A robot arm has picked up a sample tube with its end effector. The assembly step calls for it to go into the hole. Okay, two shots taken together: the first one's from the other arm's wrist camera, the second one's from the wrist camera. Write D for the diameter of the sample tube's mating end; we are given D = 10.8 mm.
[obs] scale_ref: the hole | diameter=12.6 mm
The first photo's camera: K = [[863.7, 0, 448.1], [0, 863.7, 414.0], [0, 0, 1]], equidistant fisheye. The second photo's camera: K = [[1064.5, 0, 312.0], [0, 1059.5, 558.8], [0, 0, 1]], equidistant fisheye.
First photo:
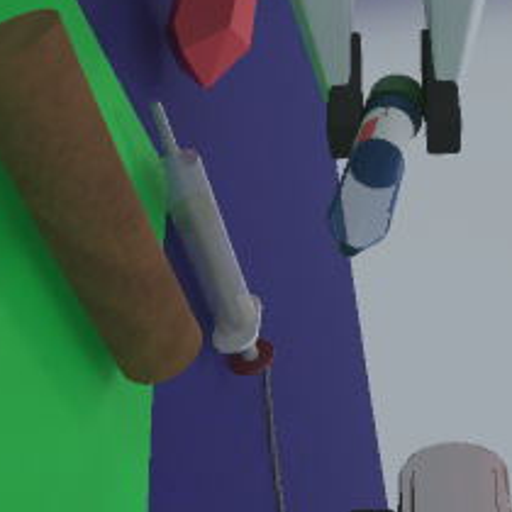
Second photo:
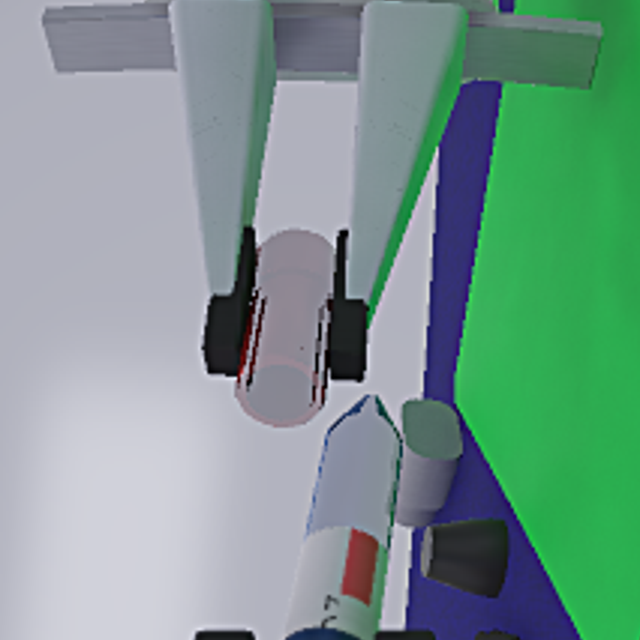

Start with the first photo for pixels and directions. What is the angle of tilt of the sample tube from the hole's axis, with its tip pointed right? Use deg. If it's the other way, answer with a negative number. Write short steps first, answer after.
Tip at [349, 250]
50 mm back along its center line: [389, 125]
If it were straight, that would be at [366, 117]
The difference has a component of 22.6 px right
At about 4.83 px/mm, that's 22.6 / 4.83 = 4.7 mm
Its tail end leans asin(4.7 / 50) = 5° that way, so its tip points left
Final answer: -5

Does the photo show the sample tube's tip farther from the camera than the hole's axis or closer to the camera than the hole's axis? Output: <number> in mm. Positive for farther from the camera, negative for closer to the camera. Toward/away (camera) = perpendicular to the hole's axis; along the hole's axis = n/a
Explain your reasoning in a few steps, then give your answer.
The first photo: tip at [349, 250], hole at [453, 477]
The second photo: tip at [371, 401], hole at [280, 393]
Let g be the gap along the axis, d the offset away from the first photo's camera, and s the offset to the right in the first photo
s ≈ -17.2 mm
In the first photo it looks 36.4 mm out along the axis: 0.75 g - 0.66 d - 0.06 s = 36.4
In the second photo it looks -0.6 mm out along the axis: 0.59 g + 0.79 d + 0.16 s = -0.6
Solving: g = 29.9 mm, d = -19.6 mm
Final answer: -19.6

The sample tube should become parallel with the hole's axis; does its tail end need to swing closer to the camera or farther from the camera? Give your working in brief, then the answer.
Tip at [349, 250]
50 mm back along its center line: [389, 125]
If it were straight, that would be at [366, 117]
The difference has a component of 6.5 px farther from the camera
At about 4.3 px/mm, that's 6.5 / 4.3 = 1.5 mm
Its tail end leans asin(1.5 / 50) = 2° that way, so its tip points closer to the camera
Final answer: closer
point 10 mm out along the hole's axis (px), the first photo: [452, 429]
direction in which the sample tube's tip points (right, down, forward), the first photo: [-0.07, 0.67, -0.74]
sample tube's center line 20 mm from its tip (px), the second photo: [355, 494]
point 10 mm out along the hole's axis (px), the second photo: [276, 426]
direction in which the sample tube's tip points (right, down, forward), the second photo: [0.14, -0.72, 0.68]
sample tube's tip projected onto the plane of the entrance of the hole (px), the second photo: [373, 296]
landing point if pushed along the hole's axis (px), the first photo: [333, 376]

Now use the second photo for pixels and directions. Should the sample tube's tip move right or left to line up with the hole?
left

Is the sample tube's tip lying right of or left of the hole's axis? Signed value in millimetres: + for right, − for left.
14.6
